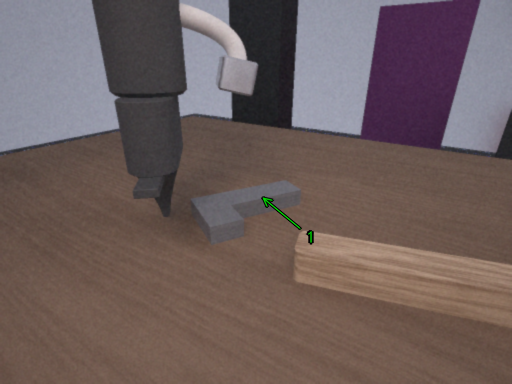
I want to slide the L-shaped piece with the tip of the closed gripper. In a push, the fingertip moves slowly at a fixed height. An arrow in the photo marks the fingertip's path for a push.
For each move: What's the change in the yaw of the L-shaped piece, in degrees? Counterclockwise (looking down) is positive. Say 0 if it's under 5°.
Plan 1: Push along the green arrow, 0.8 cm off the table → 21
